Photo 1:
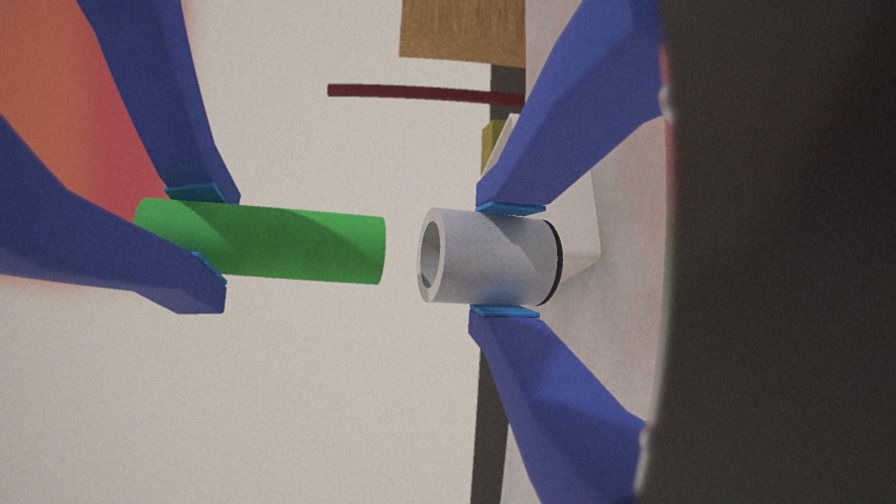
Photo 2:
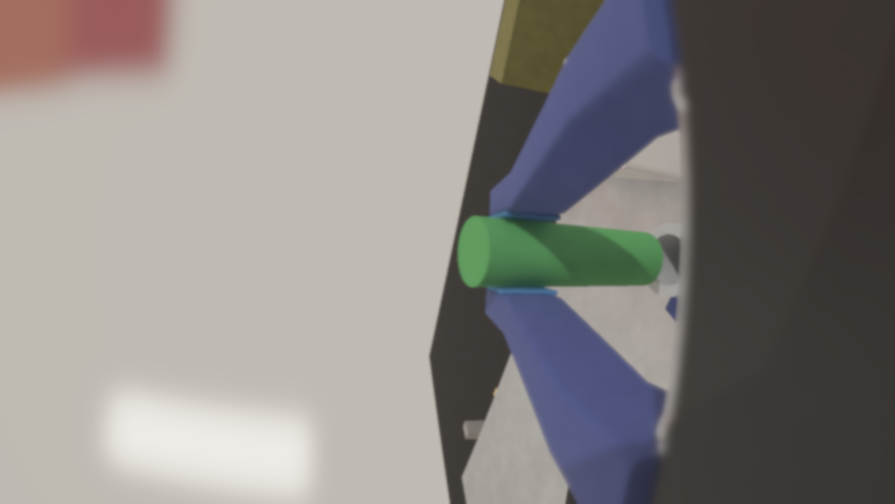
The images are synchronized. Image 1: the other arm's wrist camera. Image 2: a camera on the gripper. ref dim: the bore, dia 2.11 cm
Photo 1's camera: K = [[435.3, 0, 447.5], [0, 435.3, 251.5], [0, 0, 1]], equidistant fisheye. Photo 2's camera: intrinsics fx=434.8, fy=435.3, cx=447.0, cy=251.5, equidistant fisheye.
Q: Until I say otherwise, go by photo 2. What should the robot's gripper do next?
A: It's lined up and straight, so guide it straight in.
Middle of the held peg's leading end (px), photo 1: (379, 250)
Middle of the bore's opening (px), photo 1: (429, 254)
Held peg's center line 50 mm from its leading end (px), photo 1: (214, 238)
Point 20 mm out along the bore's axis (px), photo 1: (365, 249)
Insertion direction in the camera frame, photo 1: [0.94, 0.07, 0.33]
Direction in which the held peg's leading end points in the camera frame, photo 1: [0.94, 0.07, 0.33]
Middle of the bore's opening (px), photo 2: (667, 260)
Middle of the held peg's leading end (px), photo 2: (642, 258)
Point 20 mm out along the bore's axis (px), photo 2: (635, 258)
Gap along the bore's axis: 15.9 mm
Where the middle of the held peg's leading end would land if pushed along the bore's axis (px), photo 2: (667, 260)
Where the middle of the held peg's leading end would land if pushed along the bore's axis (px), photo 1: (429, 254)
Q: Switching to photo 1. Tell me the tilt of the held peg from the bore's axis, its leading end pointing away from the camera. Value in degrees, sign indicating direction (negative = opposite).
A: 0
